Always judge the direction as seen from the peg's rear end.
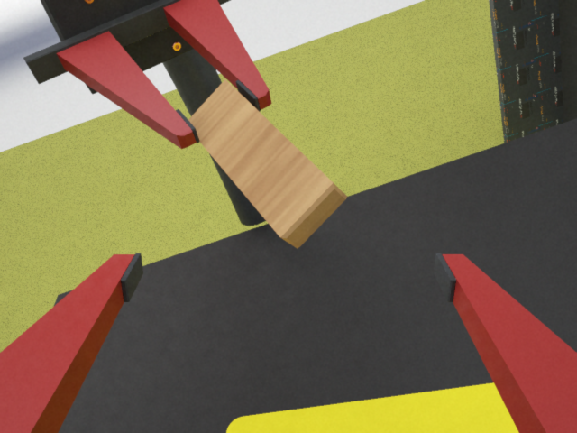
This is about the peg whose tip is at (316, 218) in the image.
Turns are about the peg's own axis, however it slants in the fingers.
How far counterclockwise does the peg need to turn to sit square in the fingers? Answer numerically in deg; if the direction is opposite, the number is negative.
26
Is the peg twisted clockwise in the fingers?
Yes
